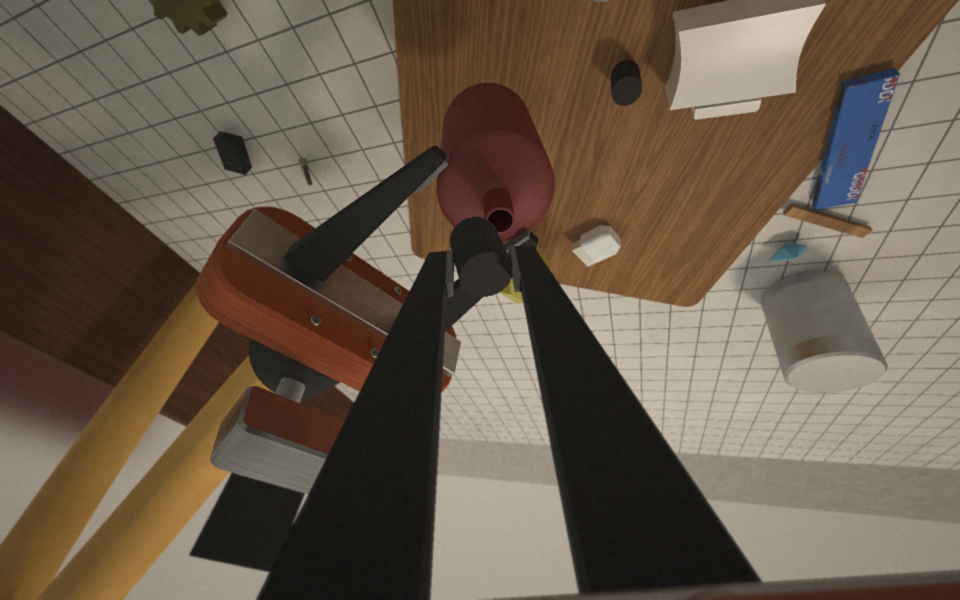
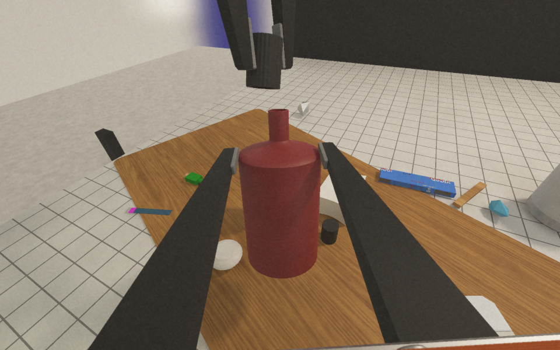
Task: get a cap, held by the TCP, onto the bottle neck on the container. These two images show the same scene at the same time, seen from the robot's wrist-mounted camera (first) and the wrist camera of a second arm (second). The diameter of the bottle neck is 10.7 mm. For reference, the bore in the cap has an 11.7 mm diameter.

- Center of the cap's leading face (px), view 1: [473, 238]
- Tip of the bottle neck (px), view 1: [500, 221]
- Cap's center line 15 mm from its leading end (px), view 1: [482, 264]
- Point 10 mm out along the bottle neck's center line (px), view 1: [502, 236]
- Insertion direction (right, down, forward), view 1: [-0.04, -0.66, 0.75]
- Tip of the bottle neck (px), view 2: [278, 110]
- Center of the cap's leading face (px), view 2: [263, 87]
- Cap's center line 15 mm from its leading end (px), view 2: [264, 52]
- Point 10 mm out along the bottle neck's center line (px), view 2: [277, 89]
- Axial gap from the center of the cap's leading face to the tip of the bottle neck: 11.2 mm
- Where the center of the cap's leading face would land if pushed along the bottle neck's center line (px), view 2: [264, 112]
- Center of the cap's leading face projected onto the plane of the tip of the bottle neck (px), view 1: [473, 221]

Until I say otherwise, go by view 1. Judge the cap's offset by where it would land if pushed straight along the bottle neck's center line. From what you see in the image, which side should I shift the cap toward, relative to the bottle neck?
The right

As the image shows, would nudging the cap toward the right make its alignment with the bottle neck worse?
No

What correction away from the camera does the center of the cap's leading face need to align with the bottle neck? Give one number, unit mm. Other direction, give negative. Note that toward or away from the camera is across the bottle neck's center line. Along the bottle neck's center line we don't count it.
0.9

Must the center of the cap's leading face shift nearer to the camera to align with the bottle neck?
No

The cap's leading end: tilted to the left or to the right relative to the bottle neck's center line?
Left

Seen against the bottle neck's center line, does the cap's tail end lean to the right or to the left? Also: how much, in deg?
Right, 9°
